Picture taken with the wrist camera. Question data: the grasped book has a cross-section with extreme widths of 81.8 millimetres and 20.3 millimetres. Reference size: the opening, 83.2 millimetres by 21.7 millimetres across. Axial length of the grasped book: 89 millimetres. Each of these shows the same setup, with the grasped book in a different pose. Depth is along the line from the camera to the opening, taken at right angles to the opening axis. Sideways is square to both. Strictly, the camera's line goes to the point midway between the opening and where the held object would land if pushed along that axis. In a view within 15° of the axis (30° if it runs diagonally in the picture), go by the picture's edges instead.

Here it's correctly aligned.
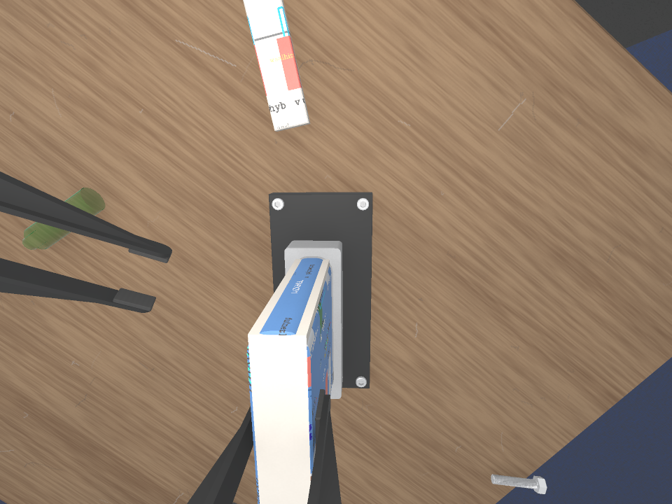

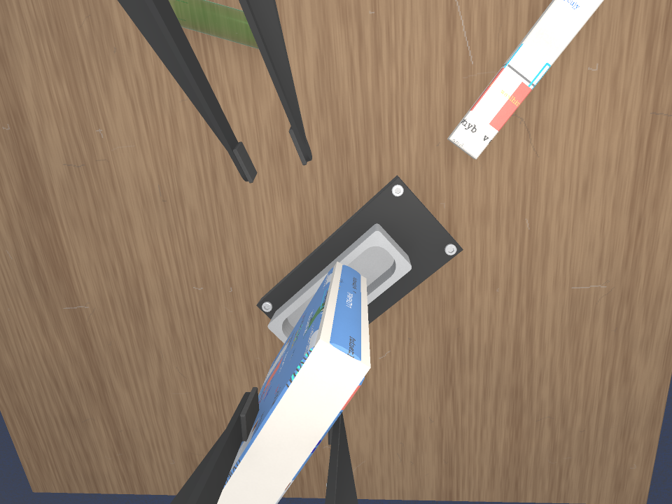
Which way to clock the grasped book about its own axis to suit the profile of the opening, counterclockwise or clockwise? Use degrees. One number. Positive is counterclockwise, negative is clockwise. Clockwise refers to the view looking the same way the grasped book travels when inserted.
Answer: -16

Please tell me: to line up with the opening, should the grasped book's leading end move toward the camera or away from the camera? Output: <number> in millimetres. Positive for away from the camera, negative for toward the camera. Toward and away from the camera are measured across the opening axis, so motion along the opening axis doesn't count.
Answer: -13

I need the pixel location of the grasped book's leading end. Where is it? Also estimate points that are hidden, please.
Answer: (315, 327)

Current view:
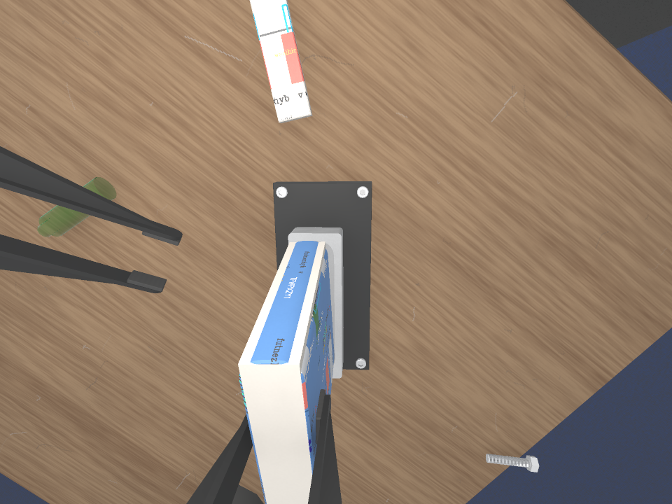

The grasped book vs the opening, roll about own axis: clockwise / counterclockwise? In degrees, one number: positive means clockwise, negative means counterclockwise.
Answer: -2

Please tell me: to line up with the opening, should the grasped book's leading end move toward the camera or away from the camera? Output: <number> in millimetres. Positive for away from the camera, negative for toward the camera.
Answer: 7

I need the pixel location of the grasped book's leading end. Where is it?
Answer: (313, 308)

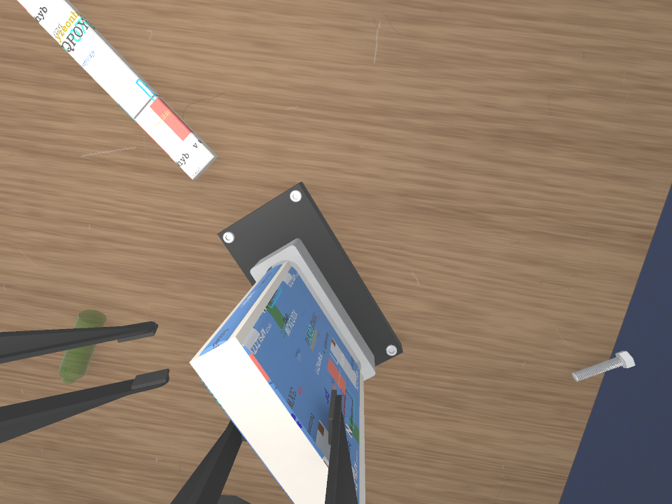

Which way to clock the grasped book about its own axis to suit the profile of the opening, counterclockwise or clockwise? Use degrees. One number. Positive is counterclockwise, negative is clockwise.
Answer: 0

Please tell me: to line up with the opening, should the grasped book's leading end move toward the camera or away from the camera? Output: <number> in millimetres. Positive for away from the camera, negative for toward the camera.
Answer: 0

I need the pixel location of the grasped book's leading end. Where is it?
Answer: (313, 327)

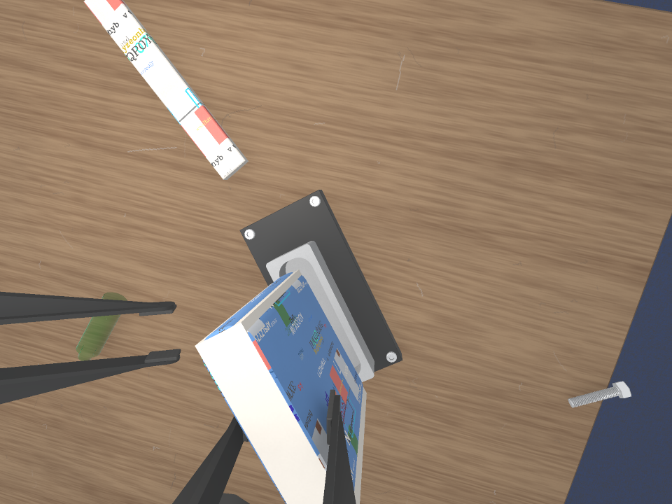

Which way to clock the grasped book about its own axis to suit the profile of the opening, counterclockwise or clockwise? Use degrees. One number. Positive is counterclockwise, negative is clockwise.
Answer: -2

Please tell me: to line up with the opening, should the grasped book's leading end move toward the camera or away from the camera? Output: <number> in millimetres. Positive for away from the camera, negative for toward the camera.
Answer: -3

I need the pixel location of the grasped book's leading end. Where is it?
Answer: (318, 338)

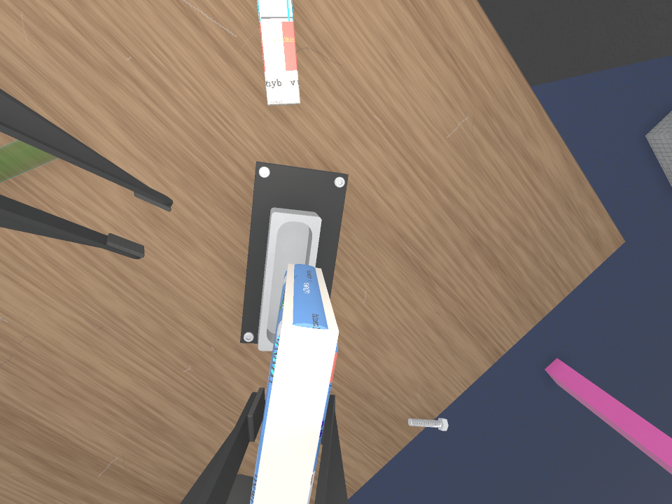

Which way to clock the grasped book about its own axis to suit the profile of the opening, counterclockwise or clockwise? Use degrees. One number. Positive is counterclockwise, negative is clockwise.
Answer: 3

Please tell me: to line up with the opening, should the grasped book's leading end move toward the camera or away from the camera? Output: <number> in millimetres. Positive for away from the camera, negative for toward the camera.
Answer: -17

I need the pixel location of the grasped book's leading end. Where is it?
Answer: (293, 334)
